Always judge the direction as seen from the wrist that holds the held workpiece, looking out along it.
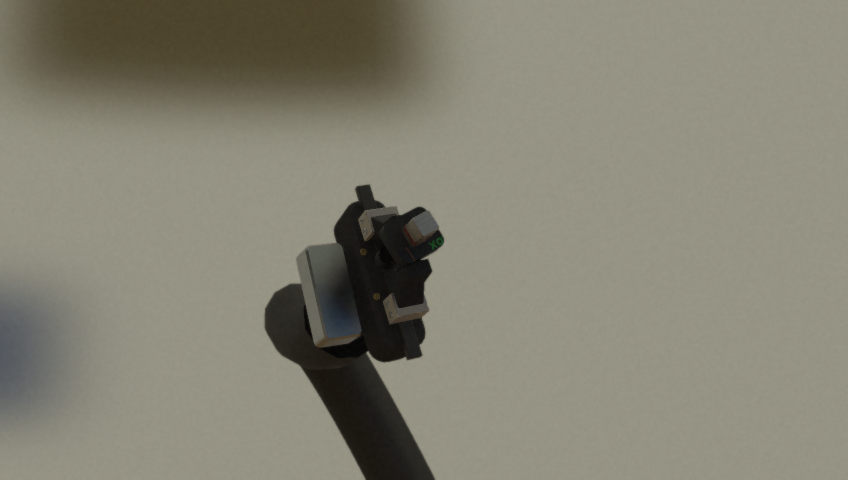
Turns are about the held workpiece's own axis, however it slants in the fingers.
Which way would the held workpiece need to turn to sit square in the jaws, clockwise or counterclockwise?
Counterclockwise
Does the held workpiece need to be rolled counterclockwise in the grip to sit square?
Yes
